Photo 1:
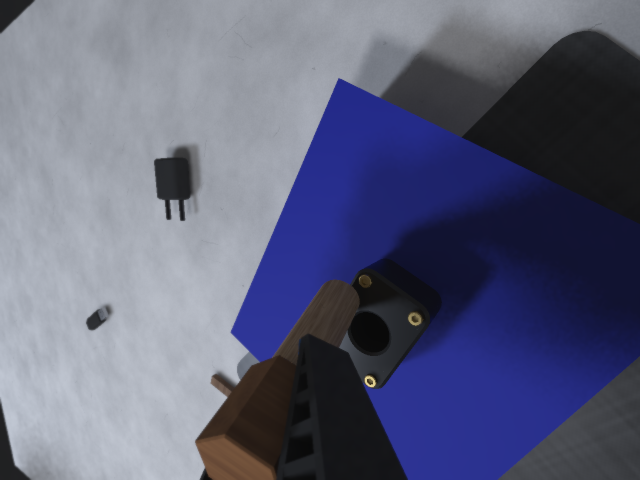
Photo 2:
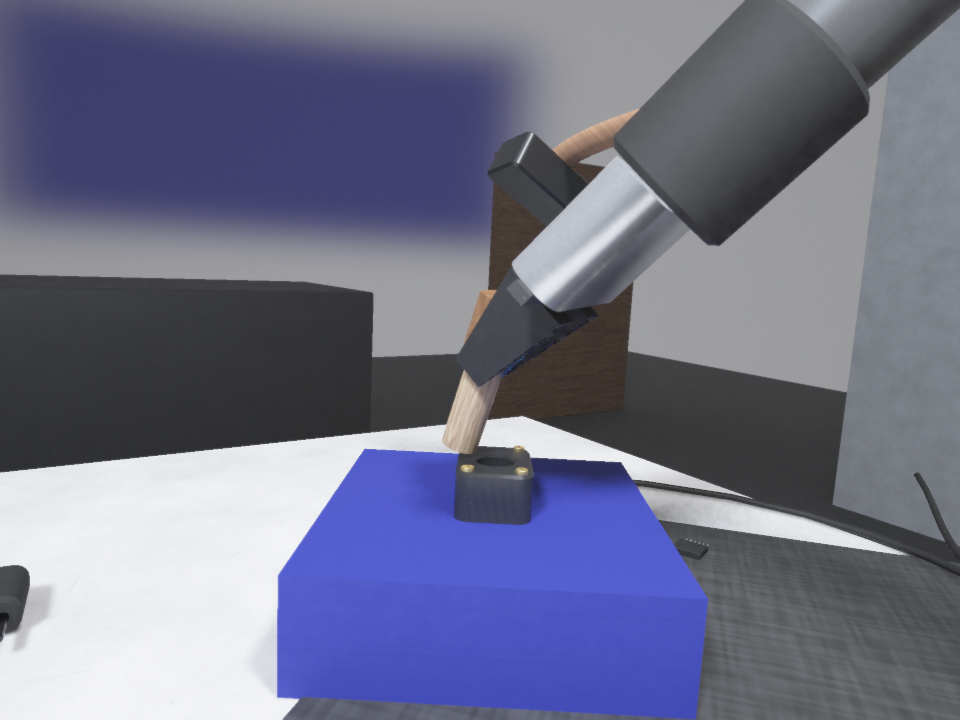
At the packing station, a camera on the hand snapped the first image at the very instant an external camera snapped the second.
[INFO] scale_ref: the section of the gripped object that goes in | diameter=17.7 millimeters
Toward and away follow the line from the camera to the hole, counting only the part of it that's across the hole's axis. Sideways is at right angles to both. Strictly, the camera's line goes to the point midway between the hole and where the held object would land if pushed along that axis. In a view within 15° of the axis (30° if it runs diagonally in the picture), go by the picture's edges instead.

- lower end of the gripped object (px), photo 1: [339, 297]
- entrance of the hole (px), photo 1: [368, 333]
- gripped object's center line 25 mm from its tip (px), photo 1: [316, 336]
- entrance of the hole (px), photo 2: [495, 460]
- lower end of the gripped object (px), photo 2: [459, 444]
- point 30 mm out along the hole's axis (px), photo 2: [498, 397]
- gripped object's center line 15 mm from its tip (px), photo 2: [468, 416]
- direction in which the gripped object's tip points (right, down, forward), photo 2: [-0.30, 0.91, 0.29]
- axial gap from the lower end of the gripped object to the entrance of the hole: 5 mm
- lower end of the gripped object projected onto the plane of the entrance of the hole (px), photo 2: [459, 453]
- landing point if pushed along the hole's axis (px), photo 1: [344, 294]
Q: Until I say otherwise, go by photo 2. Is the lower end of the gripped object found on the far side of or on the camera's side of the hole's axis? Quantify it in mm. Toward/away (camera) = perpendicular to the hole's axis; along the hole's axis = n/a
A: 8 mm to the far side
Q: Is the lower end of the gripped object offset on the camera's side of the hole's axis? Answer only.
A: no
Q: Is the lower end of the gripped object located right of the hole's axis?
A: no
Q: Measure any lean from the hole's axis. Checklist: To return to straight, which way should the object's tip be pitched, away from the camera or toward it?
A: The tip should be pitched 9° toward the camera.
